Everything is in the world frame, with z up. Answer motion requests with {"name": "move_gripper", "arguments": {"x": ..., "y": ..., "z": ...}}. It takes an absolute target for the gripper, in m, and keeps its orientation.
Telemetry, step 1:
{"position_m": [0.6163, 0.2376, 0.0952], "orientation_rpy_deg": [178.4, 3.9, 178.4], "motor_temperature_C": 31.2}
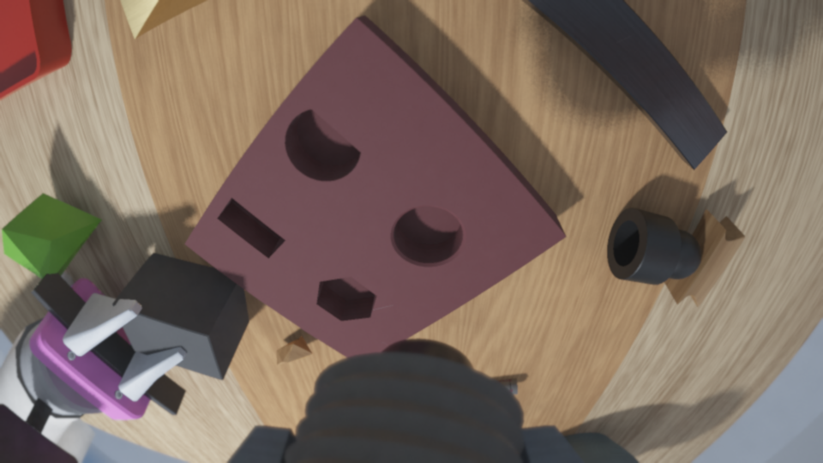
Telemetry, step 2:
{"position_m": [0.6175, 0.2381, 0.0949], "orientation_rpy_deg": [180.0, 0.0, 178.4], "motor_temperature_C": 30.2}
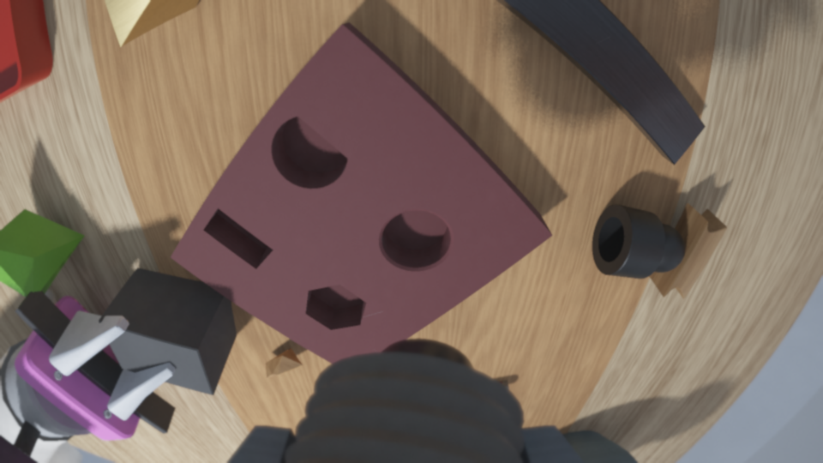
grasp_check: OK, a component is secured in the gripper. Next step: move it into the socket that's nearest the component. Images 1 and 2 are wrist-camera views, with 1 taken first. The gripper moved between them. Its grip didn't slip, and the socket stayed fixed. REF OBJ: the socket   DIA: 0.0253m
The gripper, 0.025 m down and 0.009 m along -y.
{"name": "move_gripper", "arguments": {"x": 0.6175, "y": 0.2291, "z": 0.0699}}

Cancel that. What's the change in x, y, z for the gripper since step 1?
[0.0012, 0.0005, -0.0003]

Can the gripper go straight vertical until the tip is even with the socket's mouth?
{"name": "move_gripper", "arguments": {"x": 0.6175, "y": 0.2381, "z": 0.0331}}
